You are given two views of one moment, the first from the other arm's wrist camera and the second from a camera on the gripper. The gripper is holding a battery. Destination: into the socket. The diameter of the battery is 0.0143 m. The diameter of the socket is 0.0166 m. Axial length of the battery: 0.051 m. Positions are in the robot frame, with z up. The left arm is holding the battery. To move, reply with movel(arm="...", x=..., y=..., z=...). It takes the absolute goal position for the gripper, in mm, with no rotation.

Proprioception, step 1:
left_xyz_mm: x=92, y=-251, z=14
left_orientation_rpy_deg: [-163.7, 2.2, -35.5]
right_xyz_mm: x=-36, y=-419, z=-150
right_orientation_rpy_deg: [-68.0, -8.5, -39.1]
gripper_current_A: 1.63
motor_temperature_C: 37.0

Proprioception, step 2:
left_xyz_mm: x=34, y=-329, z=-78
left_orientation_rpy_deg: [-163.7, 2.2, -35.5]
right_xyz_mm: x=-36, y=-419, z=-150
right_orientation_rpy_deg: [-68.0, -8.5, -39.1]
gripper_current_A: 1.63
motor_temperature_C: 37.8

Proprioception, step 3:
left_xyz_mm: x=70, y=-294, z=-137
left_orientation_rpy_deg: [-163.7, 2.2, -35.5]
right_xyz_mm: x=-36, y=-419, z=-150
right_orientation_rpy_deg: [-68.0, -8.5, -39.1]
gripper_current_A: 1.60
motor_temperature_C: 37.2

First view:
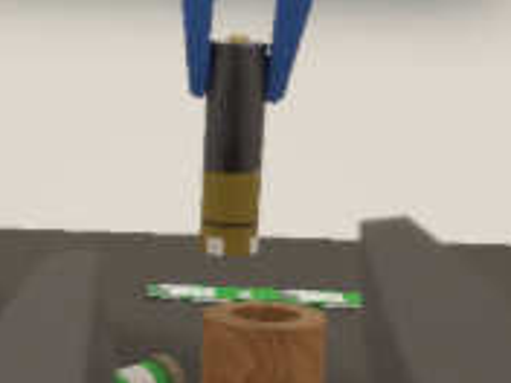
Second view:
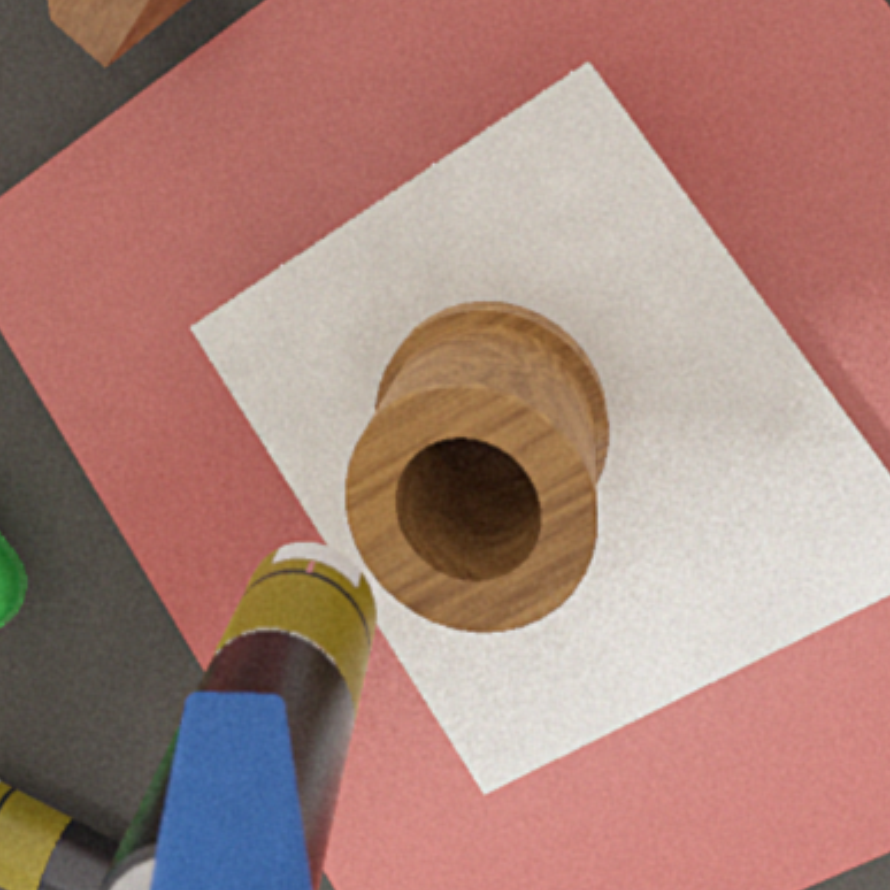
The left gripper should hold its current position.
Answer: movel(arm="left", x=70, y=-294, z=-137)
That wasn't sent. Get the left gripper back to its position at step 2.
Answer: movel(arm="left", x=34, y=-329, z=-78)
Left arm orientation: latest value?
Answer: [-163.7, 2.2, -35.5]
